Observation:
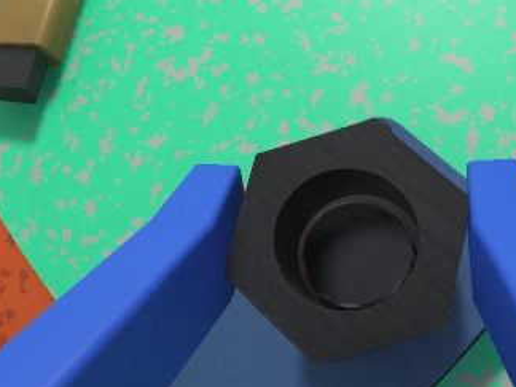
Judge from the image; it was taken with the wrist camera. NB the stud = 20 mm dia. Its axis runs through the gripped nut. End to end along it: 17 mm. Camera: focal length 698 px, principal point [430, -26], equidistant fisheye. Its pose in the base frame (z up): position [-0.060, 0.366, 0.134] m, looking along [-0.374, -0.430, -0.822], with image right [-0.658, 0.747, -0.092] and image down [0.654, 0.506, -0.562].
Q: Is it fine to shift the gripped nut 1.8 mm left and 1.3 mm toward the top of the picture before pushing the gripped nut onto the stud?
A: Yes. It's already straight, so go ahead.

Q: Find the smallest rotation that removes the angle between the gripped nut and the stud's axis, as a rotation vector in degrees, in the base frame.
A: [0, 0, 0]

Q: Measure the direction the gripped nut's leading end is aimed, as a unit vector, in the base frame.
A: [0.00, -0.09, -1.00]

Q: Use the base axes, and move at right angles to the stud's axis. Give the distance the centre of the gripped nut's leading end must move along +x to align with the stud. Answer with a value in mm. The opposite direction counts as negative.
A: 0.2
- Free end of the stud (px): [355, 253]
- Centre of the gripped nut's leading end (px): [360, 255]
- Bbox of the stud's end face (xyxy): [303, 203, 407, 304]
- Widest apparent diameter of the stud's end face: 104 px
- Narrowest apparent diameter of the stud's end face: 101 px
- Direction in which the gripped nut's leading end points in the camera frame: [0.03, 0.51, 0.86]

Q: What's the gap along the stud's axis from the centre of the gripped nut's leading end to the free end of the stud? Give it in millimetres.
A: Hard to tell from nearly end-on: roughly 0 to 9 mm. A look from the side would settle it.
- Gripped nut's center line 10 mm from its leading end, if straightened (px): [352, 246]
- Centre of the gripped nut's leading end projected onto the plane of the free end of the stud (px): [365, 260]
